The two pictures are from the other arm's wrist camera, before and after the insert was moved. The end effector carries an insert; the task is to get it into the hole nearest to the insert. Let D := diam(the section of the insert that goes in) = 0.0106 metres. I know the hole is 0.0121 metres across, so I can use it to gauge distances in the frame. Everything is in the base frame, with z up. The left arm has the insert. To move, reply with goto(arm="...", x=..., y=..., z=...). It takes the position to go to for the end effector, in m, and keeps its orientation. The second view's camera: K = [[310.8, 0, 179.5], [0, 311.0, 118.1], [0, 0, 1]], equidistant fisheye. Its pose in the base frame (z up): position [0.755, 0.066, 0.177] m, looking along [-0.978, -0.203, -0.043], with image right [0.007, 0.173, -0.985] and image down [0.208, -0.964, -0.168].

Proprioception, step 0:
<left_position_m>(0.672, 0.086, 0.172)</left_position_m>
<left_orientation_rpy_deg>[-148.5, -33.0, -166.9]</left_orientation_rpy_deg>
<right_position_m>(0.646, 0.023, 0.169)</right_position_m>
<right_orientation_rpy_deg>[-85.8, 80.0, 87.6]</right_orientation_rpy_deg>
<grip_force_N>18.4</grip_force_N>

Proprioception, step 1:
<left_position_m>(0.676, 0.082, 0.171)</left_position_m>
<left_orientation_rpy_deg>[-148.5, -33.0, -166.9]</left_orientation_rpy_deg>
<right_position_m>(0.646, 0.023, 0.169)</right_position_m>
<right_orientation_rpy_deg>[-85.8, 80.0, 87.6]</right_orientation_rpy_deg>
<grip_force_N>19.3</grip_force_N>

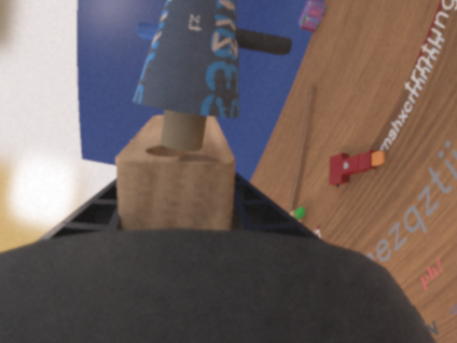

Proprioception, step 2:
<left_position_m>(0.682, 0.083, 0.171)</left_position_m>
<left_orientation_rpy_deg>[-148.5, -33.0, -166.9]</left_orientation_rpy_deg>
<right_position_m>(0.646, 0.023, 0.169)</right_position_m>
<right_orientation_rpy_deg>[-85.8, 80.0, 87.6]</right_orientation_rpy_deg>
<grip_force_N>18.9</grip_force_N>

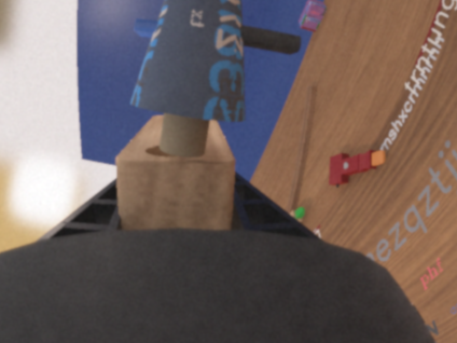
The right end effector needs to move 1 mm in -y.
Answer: goto(arm="right", x=0.646, y=0.022, z=0.169)
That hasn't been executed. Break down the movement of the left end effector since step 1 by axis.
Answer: (0.006, 0.001, 0.000)
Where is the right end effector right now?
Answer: (0.646, 0.023, 0.169)
